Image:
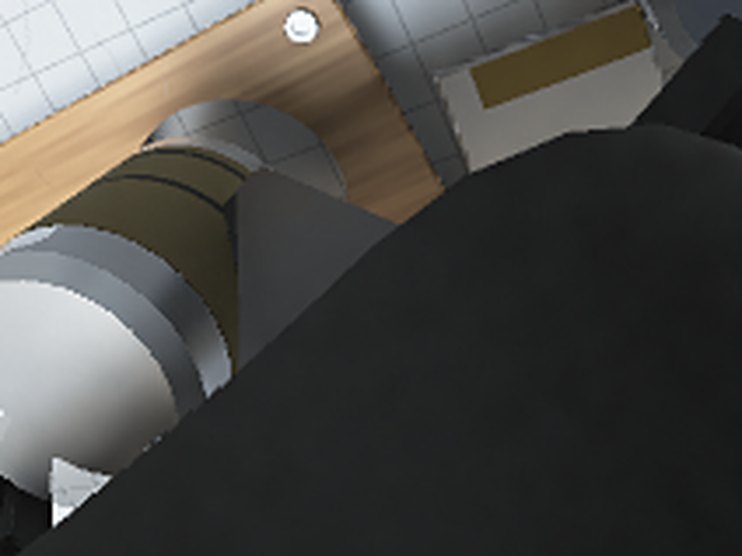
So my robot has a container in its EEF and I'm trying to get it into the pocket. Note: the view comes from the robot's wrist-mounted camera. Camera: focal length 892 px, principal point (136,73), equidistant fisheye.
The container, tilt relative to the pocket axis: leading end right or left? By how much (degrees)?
9° right

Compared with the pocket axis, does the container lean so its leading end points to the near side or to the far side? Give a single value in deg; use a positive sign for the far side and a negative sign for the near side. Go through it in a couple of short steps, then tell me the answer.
Leading end at (205,236)
30 mm back along its center line: (108,342)
If it were straight, that would be at (139,383)
The difference has a component of 22.1 px to the near side
At about 7.05 px/mm, that's 22.1 / 7.05 = 3.1 mm
Its tail end leans asin(3.1 / 30) = 6° that way, so its leading end points to the far side
=> +6

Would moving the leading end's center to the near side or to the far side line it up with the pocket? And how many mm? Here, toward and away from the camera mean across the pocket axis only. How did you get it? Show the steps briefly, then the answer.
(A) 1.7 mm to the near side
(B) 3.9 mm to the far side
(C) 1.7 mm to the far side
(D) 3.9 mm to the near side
Leading end at (205,236), pocket at (237,202)
Gap along the axis ≈ 14.0 mm
Pushed straight in, it lands at (226,187)
Its miss has a component of 10.3 px to the near side
Scale that way ≈ 5.97 px/mm
Offset = 10.3 / 5.97 = 1.7 mm
=> C
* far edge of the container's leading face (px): (173,309)
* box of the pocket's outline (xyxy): [130, 100, 347, 294]
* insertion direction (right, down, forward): [0.29, -0.35, 0.89]
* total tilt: 11°
